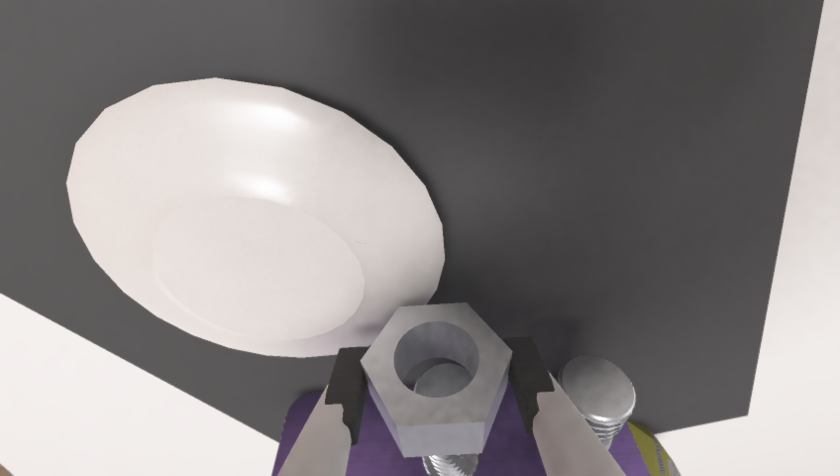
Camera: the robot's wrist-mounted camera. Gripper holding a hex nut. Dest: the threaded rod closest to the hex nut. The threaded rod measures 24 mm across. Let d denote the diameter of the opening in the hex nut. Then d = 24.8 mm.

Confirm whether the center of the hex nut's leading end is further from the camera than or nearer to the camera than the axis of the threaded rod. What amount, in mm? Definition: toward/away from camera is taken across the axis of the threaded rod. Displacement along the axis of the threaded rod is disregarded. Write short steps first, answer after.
Leading end at [438, 391], threaded rod at [447, 393]
Gap along the axis ≈ 2.6 mm
Pushed straight on, it lands at [438, 395]
Its miss has a component of 1.7 px nearer to the camera
Scale that way ≈ 2.93 px/mm
Offset = 1.7 / 2.93 = 0.6 mm
Answer: Nearer, 0.6 mm

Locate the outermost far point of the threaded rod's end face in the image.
[446, 363]

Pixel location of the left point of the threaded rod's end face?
[415, 394]

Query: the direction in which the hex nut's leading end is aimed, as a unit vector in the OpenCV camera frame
[0.07, 0.77, 0.64]

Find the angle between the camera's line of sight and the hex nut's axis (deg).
28°

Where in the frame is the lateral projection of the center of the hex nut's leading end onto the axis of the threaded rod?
[447, 389]
